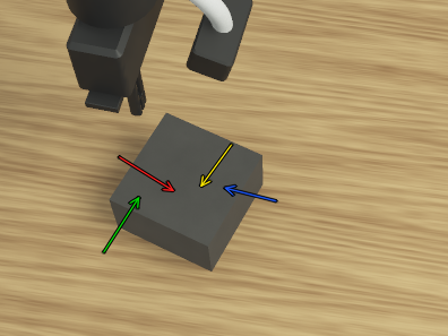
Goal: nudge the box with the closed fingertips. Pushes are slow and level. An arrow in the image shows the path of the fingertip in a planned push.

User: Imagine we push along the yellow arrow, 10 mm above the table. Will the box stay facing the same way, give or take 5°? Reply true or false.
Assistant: true
